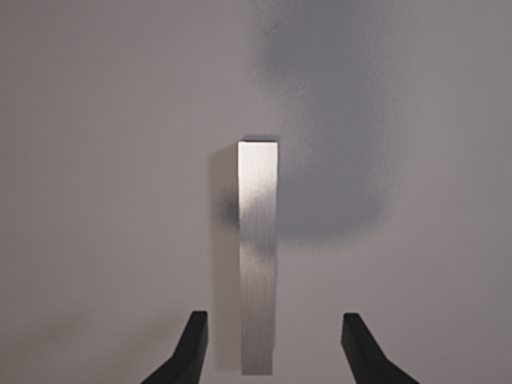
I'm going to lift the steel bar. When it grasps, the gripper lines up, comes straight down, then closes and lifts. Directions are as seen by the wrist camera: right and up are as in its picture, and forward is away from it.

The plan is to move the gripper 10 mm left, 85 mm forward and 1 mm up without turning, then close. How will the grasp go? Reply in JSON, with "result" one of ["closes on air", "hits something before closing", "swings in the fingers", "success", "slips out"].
{"result": "closes on air"}

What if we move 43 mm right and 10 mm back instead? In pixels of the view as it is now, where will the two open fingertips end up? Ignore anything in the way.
(300, 337) and (444, 339)

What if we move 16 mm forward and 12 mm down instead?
(213, 335) and (332, 337)
